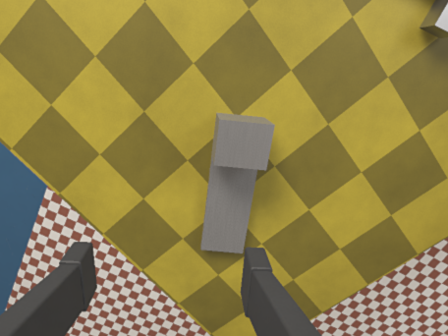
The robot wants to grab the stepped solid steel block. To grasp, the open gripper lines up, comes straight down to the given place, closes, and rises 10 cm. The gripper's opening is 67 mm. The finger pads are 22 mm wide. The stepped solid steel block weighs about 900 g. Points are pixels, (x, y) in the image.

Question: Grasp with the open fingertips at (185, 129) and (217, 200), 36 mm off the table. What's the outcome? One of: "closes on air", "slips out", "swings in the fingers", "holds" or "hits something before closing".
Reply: slips out
